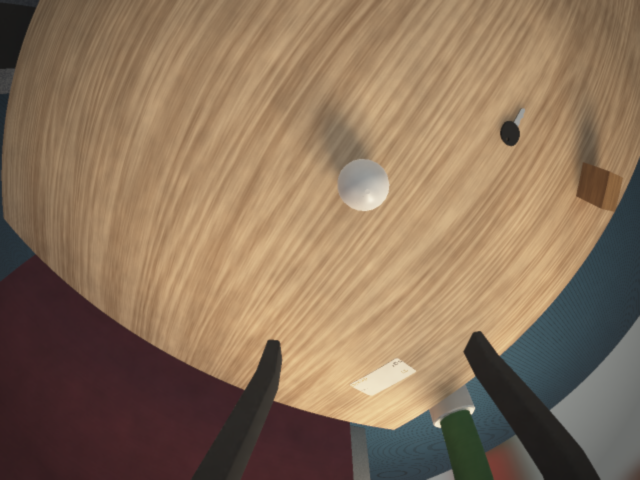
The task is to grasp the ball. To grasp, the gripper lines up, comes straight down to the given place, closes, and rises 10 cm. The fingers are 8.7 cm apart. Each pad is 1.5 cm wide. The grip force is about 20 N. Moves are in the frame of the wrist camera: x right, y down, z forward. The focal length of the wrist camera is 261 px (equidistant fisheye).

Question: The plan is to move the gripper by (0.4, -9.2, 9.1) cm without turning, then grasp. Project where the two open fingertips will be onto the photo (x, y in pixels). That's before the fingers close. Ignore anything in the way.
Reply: (303, 182) and (413, 186)

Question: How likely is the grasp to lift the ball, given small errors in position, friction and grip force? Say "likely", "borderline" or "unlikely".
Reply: likely
